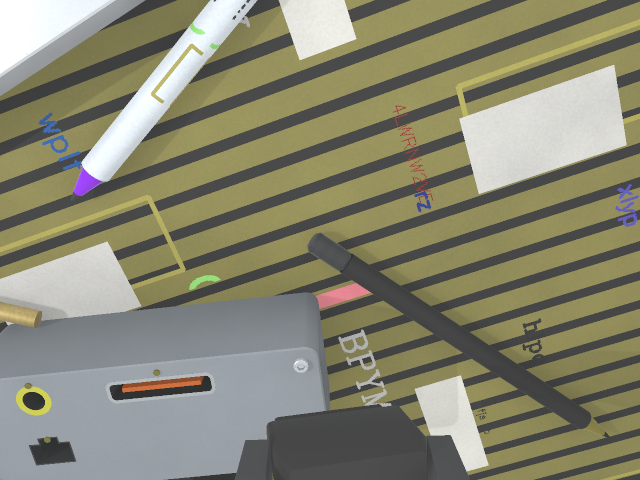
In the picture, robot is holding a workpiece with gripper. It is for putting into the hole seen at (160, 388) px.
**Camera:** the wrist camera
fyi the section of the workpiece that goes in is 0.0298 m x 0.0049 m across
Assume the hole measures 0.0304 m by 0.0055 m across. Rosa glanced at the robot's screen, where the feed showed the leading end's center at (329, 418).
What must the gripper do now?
Swing the workpiece's tail end 7° left and 17° farther from the camera, pivoting on its leading end. Turn it 5° counterclockwise, as seen from its tail end. Shift the workpiece 48.4 mm left and 11.5 mm farther from the camera. Then slide it straight in.
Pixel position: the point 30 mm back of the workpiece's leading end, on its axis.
(358, 474)
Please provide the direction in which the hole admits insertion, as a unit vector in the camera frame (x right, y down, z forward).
[-0.01, -0.36, 0.93]
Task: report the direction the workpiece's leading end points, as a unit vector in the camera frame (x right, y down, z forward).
[-0.19, -0.09, 0.98]
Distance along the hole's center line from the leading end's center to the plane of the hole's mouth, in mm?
15.8 mm
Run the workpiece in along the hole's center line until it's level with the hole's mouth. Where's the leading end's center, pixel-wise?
(327, 384)
